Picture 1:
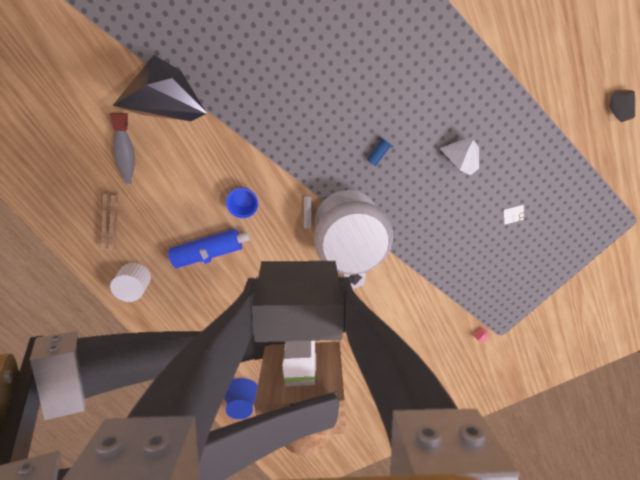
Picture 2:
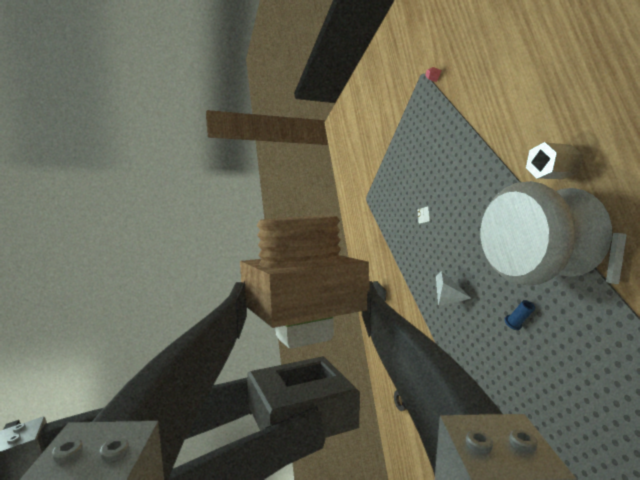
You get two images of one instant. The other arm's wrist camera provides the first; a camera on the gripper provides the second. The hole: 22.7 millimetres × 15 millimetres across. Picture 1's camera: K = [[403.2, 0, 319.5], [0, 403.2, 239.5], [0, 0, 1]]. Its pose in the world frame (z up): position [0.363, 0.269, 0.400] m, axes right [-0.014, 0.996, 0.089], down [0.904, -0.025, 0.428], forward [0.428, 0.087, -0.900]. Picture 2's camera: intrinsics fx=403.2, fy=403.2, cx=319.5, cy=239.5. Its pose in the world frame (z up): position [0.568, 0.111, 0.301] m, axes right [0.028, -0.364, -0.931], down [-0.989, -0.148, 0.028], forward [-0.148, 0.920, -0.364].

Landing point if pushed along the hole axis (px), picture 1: (298, 313)
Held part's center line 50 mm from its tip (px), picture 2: (299, 230)
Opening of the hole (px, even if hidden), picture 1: (308, 310)
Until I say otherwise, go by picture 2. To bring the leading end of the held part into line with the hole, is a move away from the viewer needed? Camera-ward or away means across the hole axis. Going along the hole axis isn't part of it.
Yes
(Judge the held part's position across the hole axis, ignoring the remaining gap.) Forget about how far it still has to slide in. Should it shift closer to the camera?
No
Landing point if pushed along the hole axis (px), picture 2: (305, 378)
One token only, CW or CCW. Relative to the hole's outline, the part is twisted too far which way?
CCW
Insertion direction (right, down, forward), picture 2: [0.01, 0.99, 0.16]
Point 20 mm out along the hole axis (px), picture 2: (304, 332)
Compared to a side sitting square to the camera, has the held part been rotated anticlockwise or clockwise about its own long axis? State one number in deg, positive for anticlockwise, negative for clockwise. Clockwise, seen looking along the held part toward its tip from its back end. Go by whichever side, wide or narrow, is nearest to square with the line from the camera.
+23
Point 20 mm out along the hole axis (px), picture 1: (308, 344)
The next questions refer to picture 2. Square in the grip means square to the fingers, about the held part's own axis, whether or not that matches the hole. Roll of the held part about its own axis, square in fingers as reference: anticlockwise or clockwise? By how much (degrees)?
Anticlockwise, 24°
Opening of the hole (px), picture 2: (305, 373)
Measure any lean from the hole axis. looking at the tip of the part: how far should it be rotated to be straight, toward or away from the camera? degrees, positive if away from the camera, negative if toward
+3°
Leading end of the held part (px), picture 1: (298, 345)
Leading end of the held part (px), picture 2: (304, 340)
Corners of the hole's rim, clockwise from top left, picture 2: (277, 370), (320, 361), (333, 375), (287, 385)
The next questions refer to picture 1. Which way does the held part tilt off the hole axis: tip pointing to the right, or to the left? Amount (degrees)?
Left, 4°
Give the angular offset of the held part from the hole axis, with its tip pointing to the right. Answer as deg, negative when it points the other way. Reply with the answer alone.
-4
